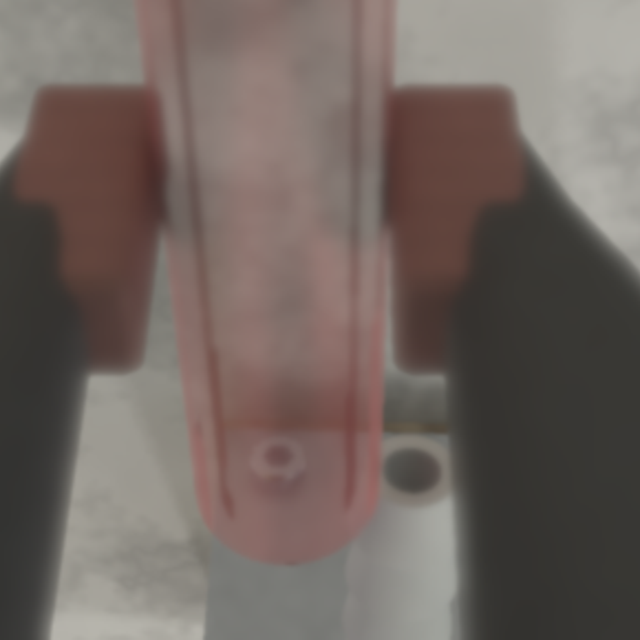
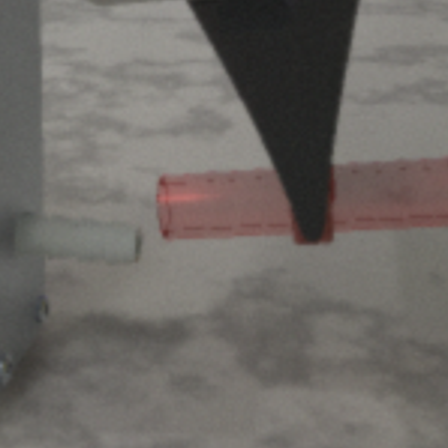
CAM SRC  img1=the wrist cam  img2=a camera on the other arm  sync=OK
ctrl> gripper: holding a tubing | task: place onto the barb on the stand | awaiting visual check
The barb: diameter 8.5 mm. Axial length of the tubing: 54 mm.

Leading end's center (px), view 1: (287, 484)
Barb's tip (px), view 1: (411, 470)
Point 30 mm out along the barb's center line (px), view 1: (446, 116)
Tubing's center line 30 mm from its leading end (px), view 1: (273, 155)
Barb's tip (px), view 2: (138, 244)
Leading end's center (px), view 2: (163, 207)
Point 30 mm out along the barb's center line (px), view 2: (301, 260)
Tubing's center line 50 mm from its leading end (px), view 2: (432, 192)
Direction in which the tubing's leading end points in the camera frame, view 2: [-0.97, 0.10, 0.22]
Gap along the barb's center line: 3 mm
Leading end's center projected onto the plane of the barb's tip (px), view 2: (148, 206)
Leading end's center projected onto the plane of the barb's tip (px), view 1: (287, 514)
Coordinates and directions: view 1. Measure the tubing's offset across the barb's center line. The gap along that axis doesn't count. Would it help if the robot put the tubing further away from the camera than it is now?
Yes
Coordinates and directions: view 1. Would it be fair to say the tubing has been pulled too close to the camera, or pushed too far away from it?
pulled
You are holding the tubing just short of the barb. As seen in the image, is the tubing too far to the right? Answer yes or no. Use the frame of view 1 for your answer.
No
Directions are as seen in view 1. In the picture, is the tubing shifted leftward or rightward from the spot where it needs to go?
It's shifted leftward.
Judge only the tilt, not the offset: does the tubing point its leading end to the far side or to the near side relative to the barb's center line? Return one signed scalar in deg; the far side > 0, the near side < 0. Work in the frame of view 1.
8
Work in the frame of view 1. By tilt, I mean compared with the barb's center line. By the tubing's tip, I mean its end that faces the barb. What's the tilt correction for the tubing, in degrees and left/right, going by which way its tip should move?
2° left
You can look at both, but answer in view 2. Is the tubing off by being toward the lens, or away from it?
Away from the lens, 6 mm.
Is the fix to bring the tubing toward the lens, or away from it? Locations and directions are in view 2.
Toward the lens, 6 mm.
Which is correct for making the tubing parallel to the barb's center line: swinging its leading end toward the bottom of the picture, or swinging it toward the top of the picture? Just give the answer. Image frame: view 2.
Up
